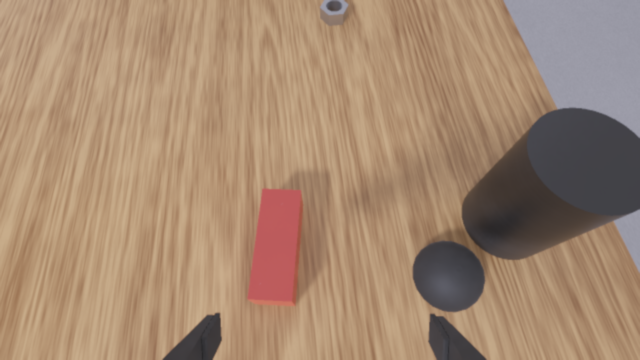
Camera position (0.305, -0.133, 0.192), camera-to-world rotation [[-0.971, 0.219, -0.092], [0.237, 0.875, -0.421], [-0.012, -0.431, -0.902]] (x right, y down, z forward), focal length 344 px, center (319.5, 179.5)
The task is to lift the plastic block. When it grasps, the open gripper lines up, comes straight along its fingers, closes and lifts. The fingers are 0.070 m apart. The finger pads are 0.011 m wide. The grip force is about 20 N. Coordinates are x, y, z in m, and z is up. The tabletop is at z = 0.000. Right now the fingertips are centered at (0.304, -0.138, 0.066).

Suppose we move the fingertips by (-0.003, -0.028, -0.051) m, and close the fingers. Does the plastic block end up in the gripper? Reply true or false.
true

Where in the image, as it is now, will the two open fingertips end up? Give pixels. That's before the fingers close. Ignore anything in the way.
(247, 271) and (386, 271)

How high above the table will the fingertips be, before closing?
0.015 m

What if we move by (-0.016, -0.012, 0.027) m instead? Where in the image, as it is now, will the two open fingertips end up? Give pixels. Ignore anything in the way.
(244, 262) and (490, 263)

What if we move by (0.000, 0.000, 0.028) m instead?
(193, 321) and (456, 322)
